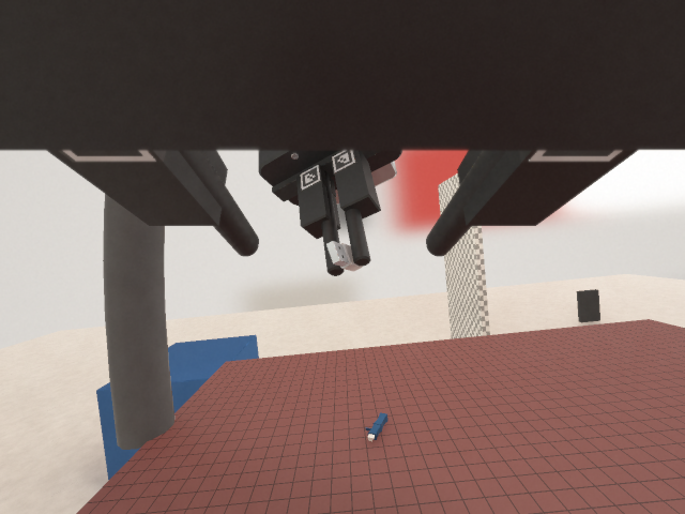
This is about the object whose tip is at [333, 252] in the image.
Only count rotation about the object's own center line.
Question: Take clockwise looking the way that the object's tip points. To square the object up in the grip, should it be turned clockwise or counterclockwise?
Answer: counterclockwise
